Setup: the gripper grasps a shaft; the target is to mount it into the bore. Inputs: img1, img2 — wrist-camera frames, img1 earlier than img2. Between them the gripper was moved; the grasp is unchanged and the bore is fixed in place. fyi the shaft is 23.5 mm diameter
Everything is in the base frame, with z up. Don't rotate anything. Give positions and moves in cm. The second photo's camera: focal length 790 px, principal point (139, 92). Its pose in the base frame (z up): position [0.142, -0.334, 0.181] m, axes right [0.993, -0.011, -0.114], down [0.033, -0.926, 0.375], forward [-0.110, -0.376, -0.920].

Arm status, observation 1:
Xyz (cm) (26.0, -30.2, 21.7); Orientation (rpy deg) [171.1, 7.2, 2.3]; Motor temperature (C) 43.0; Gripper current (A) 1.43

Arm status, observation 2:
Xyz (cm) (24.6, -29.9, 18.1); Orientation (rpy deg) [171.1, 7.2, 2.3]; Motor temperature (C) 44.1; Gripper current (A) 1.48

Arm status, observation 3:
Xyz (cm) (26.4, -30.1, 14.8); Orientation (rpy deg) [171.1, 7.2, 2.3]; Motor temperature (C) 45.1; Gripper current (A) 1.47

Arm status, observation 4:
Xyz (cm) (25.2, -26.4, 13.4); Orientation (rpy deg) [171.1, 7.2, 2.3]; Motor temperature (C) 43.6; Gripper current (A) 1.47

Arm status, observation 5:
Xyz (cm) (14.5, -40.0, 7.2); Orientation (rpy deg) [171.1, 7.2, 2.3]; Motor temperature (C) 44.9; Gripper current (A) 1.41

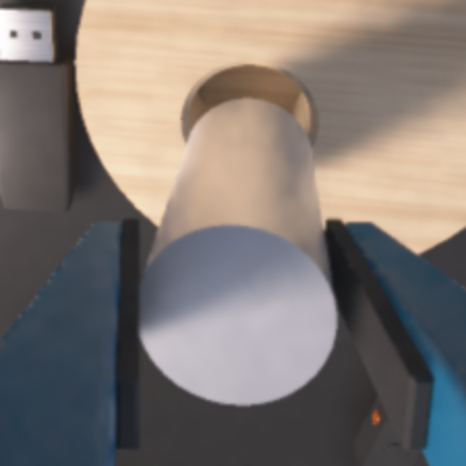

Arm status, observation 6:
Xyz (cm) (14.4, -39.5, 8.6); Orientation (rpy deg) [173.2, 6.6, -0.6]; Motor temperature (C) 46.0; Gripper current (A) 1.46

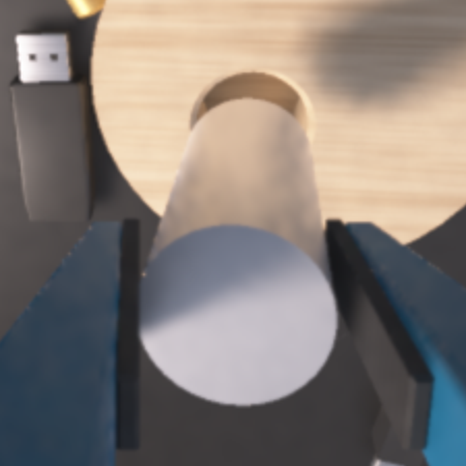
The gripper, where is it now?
(14.4, -39.5, 8.6)
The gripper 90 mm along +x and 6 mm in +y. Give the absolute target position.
(23.4, -38.9, 8.6)
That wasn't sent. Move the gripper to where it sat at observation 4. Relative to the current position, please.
(10.8, 13.1, 4.8)
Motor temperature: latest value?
46.0 C
